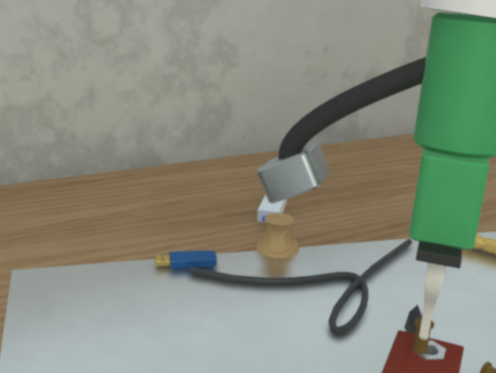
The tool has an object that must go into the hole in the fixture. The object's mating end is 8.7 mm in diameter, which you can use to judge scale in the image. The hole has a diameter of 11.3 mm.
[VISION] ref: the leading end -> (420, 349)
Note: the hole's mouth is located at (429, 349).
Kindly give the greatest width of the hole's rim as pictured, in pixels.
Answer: 18
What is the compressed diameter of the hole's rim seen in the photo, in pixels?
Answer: 10
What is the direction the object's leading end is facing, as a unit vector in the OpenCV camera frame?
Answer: [-0.09, 0.96, 0.27]
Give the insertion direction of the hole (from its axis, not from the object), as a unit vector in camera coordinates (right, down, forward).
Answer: [-0.05, 0.93, 0.37]
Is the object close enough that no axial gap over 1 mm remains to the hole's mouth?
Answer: Yes
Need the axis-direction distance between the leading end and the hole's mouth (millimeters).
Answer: 1
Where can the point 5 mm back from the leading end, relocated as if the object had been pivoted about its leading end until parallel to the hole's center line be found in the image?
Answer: (421, 343)
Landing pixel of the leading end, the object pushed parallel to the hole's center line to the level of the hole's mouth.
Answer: (419, 350)
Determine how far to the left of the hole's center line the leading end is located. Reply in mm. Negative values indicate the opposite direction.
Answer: +6
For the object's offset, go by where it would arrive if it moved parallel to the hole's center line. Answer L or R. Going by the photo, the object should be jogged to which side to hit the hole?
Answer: R
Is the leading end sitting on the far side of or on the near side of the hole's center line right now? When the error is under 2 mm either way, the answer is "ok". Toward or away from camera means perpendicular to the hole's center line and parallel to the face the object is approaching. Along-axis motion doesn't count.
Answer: Near side
